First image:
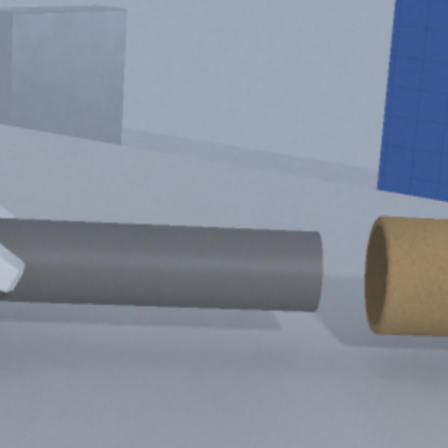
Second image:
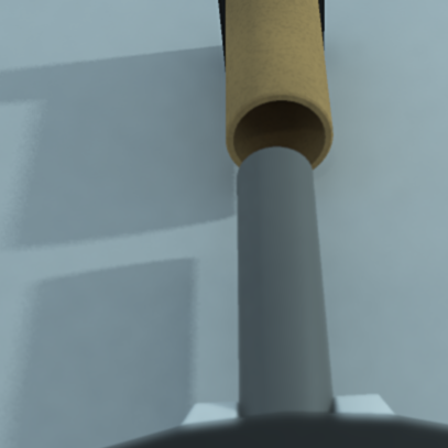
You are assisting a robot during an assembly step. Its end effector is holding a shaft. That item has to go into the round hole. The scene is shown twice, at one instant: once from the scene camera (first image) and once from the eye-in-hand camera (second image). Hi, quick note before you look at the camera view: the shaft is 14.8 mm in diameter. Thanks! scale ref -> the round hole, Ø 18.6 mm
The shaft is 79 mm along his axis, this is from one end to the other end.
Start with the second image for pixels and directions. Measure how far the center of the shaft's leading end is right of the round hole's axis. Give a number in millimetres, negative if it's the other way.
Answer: -1.3
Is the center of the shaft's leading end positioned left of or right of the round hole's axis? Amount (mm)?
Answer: Left, 1.3 mm
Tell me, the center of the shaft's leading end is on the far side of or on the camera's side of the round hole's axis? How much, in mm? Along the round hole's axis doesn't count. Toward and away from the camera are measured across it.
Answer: Far side, 0.2 mm
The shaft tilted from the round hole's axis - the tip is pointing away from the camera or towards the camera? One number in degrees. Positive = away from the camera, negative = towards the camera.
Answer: -0.2
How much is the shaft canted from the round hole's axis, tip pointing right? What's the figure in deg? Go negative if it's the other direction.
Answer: 0.0
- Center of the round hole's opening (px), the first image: (375, 275)
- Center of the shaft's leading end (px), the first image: (316, 271)
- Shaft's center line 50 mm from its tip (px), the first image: (39, 261)
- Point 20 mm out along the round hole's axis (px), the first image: (267, 270)
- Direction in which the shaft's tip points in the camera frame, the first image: [0.99, 0.04, 0.14]
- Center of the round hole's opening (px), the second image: (279, 140)
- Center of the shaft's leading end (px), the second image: (274, 178)
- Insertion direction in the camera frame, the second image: [-0.01, -0.83, 0.55]
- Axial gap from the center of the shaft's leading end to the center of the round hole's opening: 10.9 mm
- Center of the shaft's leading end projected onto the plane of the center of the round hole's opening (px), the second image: (273, 141)
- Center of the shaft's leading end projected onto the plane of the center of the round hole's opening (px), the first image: (374, 274)
